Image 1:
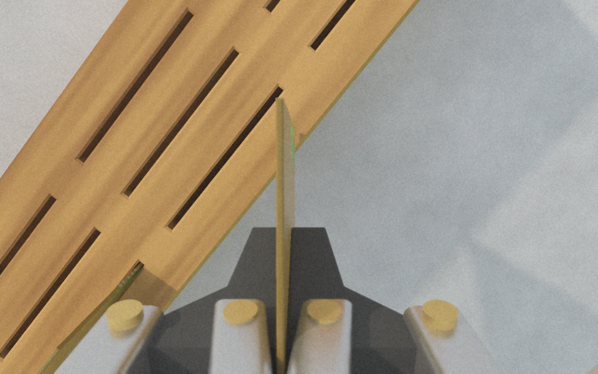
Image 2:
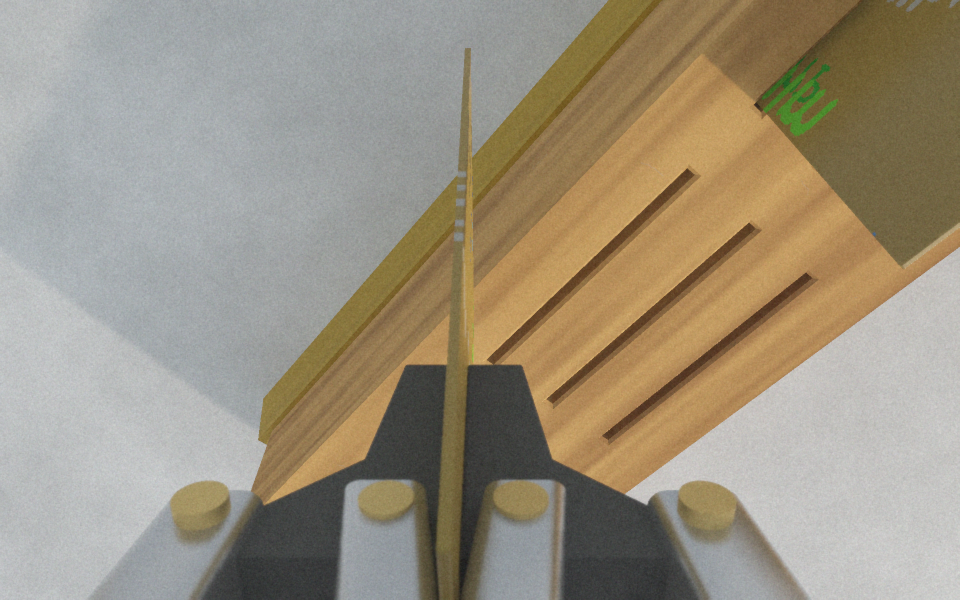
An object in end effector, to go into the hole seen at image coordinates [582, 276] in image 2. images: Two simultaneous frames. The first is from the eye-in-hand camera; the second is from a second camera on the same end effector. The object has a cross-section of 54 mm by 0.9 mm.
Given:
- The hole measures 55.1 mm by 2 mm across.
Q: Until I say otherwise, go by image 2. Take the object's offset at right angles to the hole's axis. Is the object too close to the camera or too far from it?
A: Too close
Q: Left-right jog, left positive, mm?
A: -19 mm
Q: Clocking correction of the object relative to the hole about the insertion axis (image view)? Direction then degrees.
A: CW 39 deg
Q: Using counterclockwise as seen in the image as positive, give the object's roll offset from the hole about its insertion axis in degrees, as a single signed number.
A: 39
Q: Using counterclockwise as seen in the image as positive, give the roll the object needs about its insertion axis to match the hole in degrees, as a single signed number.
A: -39
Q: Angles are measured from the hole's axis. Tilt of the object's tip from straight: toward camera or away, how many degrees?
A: Toward, 5°
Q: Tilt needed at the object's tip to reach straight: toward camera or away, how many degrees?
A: Away, 5°
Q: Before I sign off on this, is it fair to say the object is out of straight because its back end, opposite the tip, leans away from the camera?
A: Yes
